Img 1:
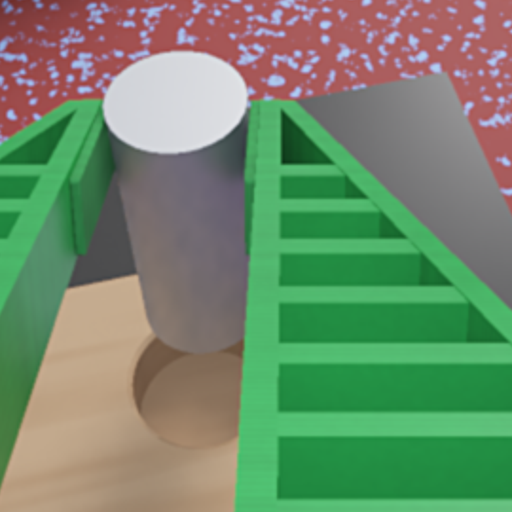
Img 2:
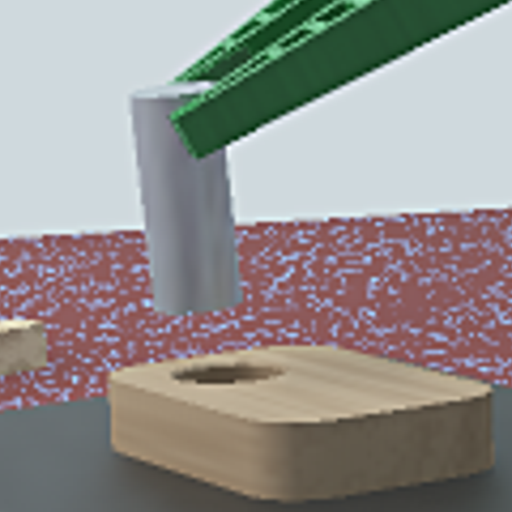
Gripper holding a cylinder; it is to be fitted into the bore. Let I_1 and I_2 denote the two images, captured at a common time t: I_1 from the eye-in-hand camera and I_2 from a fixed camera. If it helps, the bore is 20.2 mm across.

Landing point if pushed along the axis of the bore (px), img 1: (209, 347)

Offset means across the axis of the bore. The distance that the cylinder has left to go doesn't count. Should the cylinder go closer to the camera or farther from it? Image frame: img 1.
Closer

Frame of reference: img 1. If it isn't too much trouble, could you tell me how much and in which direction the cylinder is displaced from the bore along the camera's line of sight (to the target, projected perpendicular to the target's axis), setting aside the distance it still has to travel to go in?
4.6 mm away from the camera
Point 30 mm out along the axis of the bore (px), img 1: (185, 262)

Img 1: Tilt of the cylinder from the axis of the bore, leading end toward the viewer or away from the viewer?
Toward

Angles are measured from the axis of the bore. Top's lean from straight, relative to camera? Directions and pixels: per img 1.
4° away from the camera.
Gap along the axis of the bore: 12.6 mm
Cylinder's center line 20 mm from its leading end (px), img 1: (190, 209)
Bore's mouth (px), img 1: (202, 377)
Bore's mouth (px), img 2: (228, 372)
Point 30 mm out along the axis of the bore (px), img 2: (221, 206)
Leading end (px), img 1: (203, 302)
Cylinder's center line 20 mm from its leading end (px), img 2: (185, 195)
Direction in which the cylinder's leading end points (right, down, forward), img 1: [0.03, 0.70, 0.71]
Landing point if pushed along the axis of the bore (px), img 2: (202, 374)
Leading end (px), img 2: (198, 304)

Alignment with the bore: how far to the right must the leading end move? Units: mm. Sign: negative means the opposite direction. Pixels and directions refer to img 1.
-1.6

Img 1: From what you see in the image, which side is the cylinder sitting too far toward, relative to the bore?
The right

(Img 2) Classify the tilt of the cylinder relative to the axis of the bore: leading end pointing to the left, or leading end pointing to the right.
Right
